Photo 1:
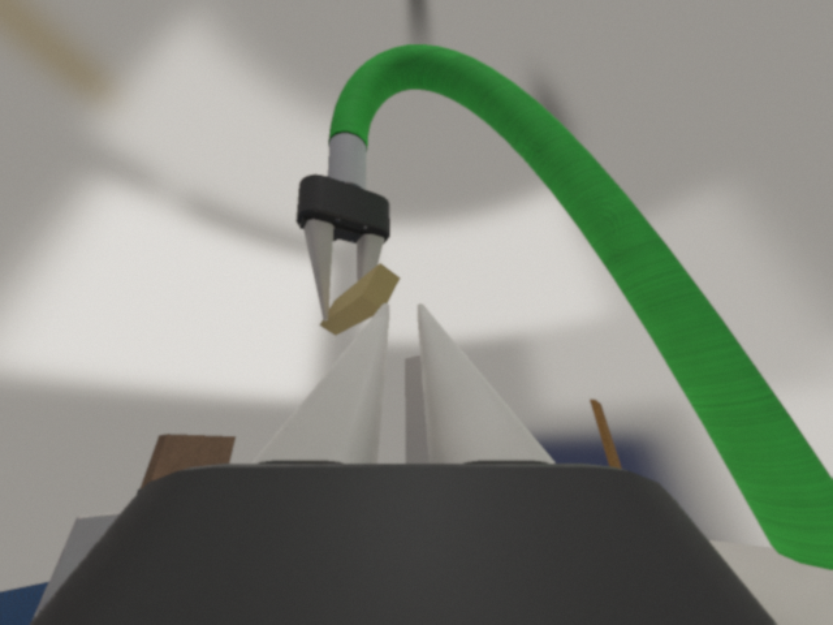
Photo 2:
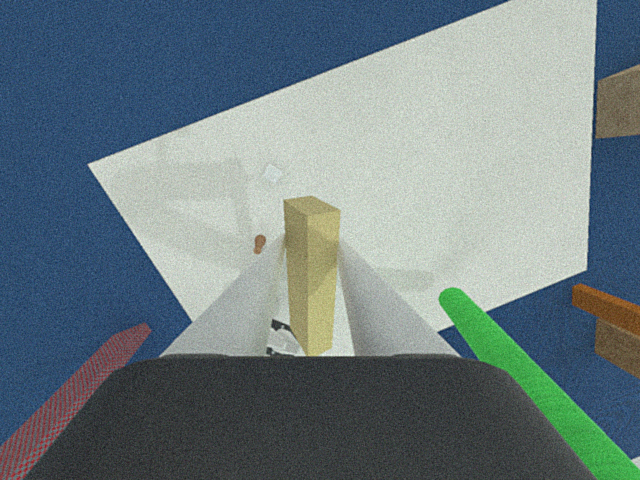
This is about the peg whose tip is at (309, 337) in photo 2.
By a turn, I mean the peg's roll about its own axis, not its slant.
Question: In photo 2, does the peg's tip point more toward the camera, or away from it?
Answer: away

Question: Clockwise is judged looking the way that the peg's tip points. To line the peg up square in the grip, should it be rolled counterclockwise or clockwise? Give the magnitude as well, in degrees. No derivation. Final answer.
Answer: clockwise, 28 degrees

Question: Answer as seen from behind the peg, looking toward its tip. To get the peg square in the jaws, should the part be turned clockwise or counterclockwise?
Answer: clockwise
